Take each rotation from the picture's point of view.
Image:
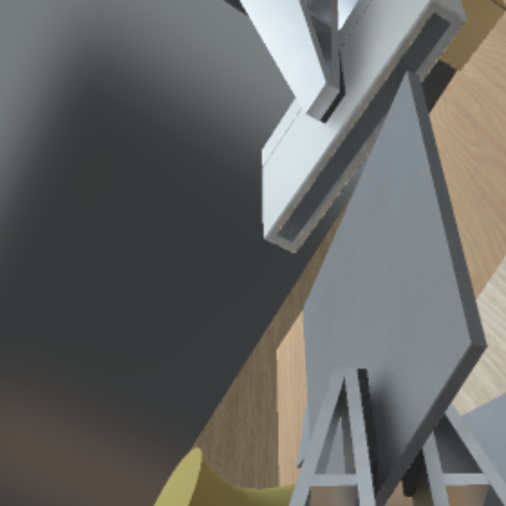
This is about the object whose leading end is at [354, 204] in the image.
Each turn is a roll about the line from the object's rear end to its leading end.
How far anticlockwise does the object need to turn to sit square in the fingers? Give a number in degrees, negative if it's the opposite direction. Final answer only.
17
